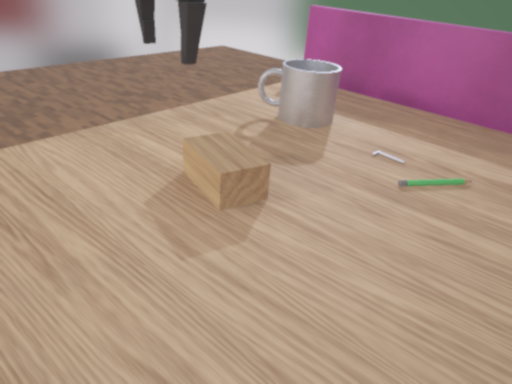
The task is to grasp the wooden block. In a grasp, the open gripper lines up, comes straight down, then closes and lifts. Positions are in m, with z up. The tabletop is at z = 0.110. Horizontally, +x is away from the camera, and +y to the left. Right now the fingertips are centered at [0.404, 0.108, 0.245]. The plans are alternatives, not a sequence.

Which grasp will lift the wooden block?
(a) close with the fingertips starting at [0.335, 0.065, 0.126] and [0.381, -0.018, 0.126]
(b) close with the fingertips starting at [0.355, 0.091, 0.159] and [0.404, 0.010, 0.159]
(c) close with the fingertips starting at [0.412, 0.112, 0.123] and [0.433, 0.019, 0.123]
(a)

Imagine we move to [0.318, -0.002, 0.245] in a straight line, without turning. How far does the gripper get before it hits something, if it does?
All the way

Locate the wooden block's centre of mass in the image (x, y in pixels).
[224, 167]

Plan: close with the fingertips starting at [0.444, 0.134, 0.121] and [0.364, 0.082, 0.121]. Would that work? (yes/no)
no

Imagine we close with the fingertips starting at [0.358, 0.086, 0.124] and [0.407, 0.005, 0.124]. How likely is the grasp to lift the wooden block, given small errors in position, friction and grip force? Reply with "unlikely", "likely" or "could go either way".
likely

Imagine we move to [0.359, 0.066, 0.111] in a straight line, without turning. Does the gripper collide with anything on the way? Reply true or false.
true

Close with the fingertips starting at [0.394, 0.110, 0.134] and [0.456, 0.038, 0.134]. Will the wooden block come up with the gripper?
No

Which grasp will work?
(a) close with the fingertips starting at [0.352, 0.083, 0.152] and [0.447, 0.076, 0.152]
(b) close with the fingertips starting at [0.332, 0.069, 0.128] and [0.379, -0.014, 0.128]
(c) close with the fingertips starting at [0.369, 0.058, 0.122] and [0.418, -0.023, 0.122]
(b)

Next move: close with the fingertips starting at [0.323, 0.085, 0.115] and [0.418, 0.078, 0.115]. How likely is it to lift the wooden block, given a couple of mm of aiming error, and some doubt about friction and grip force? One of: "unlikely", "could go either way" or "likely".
unlikely

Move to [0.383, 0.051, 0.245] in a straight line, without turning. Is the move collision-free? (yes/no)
yes

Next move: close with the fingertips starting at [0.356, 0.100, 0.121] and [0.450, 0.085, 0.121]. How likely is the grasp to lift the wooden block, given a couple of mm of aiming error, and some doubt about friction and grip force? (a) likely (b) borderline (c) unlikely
c

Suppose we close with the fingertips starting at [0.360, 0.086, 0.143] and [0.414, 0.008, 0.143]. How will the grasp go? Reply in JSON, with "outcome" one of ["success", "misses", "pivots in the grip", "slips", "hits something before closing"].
{"outcome": "success"}
